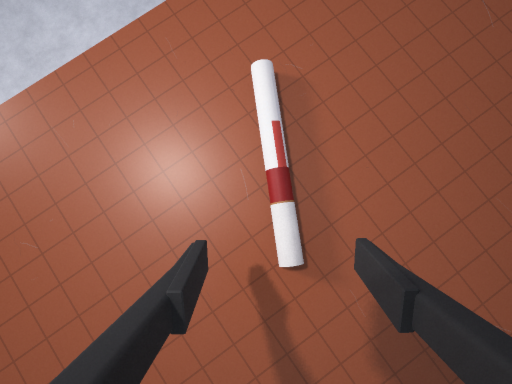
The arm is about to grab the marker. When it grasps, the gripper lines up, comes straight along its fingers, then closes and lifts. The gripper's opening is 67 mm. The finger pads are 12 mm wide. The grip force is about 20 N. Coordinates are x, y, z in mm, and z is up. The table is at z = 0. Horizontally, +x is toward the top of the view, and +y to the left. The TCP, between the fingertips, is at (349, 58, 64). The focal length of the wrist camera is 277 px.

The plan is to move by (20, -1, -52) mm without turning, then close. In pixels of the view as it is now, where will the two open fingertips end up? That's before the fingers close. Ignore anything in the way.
(224, 216) and (327, 215)

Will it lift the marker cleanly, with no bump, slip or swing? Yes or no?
Yes

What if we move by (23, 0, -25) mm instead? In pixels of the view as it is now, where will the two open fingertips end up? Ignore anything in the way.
(216, 209) and (336, 207)

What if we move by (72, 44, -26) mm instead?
(144, 126) and (257, 125)
